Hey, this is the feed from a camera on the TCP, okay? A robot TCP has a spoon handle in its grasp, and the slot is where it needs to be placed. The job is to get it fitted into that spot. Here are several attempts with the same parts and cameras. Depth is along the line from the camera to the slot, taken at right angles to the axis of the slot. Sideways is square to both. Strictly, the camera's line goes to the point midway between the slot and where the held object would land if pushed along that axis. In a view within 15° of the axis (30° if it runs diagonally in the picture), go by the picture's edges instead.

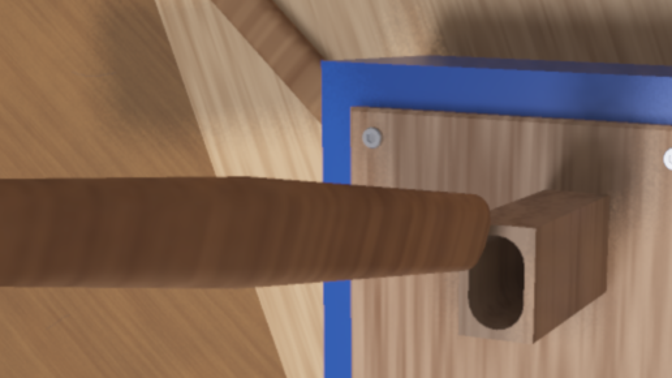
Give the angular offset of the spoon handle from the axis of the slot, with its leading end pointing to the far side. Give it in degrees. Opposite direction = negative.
+5
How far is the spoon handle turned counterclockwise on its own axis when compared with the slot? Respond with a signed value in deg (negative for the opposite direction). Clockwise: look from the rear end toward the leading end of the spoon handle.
-11
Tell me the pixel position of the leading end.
[476, 232]
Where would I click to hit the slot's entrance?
[496, 282]
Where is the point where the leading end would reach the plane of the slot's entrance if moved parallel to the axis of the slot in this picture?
[479, 231]
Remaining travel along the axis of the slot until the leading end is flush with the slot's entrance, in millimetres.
0.9 mm

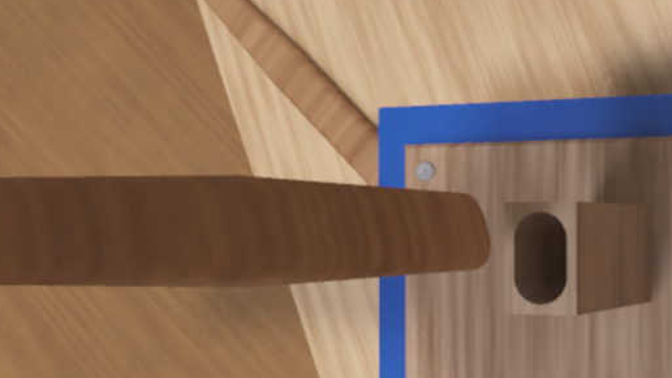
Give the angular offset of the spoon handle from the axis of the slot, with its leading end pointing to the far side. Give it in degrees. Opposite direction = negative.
+4
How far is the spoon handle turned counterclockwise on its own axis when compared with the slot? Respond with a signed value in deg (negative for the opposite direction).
+16
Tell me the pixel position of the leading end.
[476, 231]
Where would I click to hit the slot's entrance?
[540, 258]
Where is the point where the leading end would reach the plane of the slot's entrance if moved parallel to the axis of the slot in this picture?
[508, 231]
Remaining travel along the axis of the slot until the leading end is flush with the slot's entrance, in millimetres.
11.5 mm

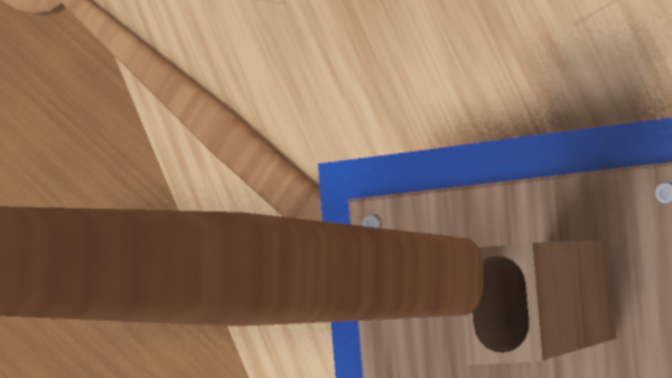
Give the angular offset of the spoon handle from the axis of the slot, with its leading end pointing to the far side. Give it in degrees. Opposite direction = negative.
+2
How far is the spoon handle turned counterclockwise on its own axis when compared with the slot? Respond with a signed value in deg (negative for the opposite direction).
-5
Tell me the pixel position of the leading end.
[471, 276]
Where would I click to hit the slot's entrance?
[499, 304]
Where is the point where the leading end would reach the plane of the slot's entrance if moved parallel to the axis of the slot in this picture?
[479, 276]
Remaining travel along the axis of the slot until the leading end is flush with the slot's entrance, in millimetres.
2.8 mm

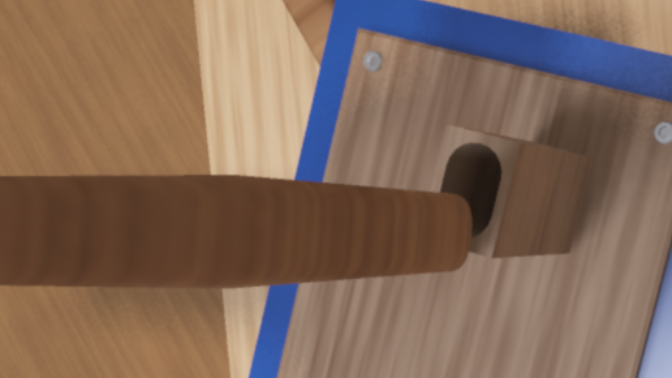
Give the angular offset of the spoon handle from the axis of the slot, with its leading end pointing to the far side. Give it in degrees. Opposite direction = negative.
+1
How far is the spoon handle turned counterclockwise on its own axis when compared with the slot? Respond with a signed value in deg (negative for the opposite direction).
+10
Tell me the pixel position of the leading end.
[460, 232]
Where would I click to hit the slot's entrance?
[468, 190]
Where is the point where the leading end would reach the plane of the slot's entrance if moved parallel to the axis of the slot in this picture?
[460, 232]
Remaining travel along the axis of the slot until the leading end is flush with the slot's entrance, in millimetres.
0.2 mm
